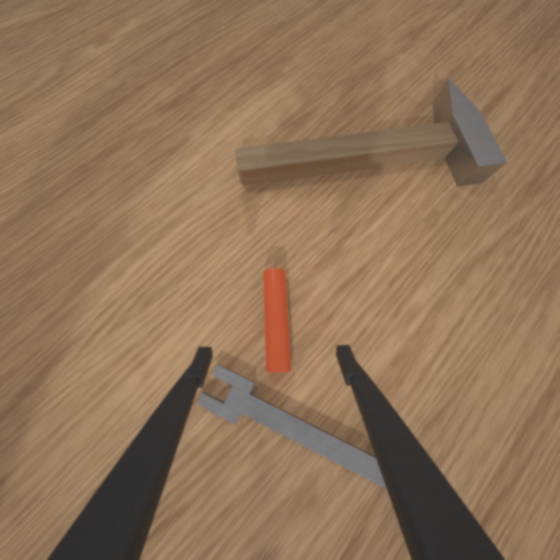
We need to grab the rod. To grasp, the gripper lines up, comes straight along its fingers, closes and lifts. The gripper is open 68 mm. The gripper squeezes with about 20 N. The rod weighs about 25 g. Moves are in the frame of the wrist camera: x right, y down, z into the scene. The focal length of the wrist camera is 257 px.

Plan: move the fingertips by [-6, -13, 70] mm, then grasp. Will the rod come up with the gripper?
No.
